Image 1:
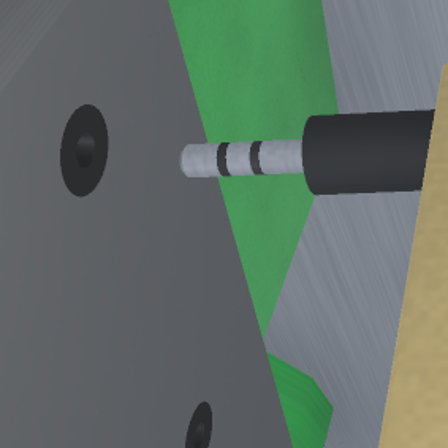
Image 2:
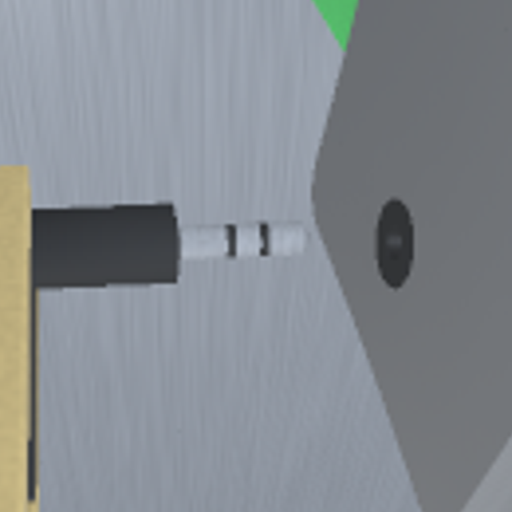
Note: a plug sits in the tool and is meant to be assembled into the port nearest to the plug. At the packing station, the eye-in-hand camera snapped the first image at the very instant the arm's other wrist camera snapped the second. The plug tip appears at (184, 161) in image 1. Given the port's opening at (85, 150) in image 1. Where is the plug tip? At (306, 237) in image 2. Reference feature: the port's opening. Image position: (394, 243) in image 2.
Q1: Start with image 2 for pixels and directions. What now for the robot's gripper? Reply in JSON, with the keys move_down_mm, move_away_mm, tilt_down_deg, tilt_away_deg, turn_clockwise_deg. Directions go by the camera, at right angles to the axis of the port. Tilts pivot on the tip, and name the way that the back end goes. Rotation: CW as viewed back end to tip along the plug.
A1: {"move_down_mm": 0.6, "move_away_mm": 0.2, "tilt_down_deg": -3, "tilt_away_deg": -7, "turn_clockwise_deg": 0}
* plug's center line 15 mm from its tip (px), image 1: (324, 154)
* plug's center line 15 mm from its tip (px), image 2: (164, 243)
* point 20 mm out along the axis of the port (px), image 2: (218, 242)
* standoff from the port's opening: 10.5 mm
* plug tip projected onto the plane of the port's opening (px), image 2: (395, 237)
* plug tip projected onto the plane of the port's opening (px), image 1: (87, 153)
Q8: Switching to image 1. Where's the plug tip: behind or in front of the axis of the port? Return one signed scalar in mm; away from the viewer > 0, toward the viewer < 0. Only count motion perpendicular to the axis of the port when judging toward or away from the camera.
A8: 0.6
